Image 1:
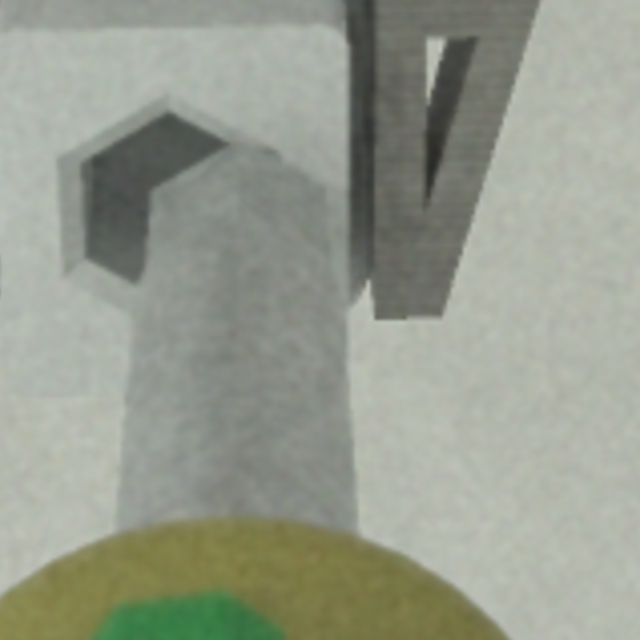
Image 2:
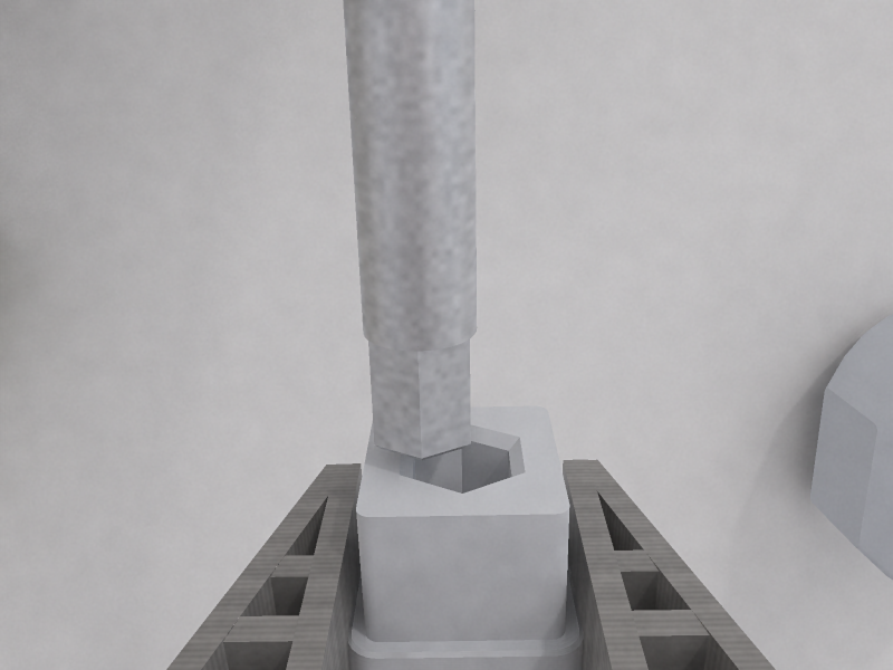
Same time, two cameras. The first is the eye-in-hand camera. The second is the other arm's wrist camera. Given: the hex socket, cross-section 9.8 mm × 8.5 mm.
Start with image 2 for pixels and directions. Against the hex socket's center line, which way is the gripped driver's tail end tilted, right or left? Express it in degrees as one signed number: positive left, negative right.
-0.2
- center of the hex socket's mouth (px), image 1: (171, 217)
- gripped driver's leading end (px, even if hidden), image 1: (239, 231)
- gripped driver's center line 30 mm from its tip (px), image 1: (236, 523)
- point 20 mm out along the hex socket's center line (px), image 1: (161, 392)
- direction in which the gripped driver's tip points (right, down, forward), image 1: [0.03, -0.48, 0.87]
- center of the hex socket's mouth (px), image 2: (461, 455)
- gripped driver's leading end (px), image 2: (423, 436)
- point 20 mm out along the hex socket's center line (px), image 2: (457, 231)
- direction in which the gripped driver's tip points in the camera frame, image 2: [0.02, 0.93, 0.37]
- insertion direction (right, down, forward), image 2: [0.02, 0.93, 0.37]
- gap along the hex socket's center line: 1.9 mm
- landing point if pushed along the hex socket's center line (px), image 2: (424, 455)
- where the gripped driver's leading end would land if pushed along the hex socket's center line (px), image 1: (239, 217)

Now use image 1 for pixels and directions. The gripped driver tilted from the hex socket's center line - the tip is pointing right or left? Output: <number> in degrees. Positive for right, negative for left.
0.2

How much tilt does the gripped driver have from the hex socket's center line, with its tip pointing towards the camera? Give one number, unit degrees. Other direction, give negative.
0.2

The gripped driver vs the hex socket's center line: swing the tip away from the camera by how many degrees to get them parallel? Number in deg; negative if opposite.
0.2
